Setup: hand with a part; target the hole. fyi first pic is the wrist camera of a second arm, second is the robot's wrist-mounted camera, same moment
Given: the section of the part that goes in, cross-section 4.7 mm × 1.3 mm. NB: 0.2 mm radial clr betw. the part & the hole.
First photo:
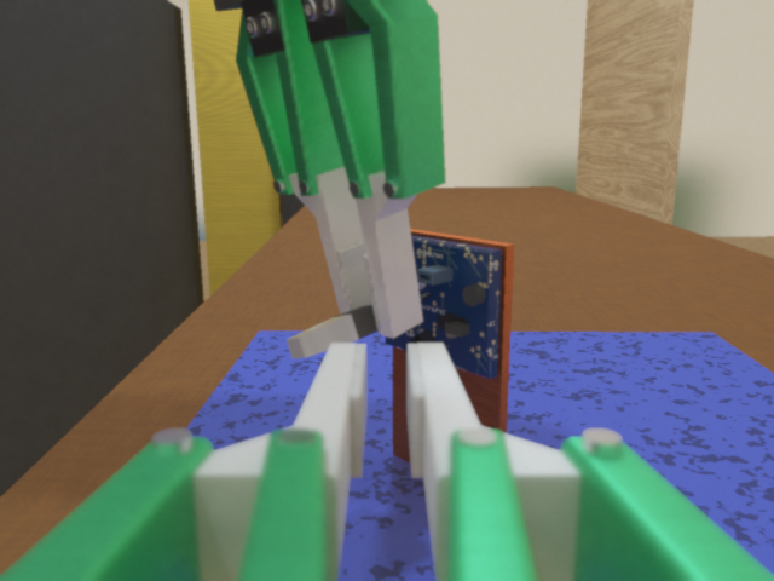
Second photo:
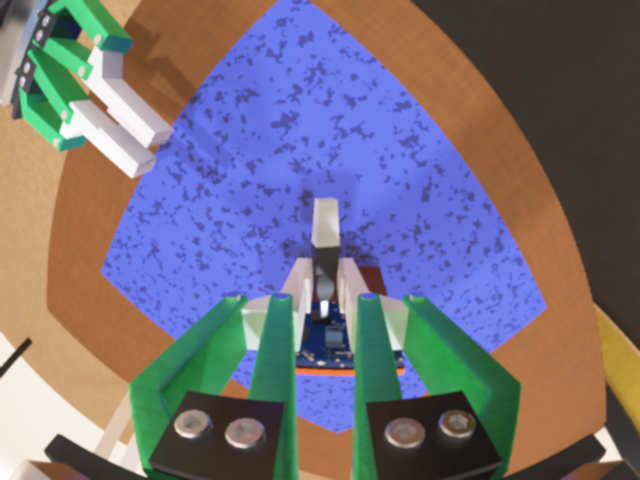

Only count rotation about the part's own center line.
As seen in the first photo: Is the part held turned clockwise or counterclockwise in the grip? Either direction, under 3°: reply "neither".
Counterclockwise

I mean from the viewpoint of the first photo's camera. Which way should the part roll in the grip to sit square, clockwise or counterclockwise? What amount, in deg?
Clockwise, 15.8°
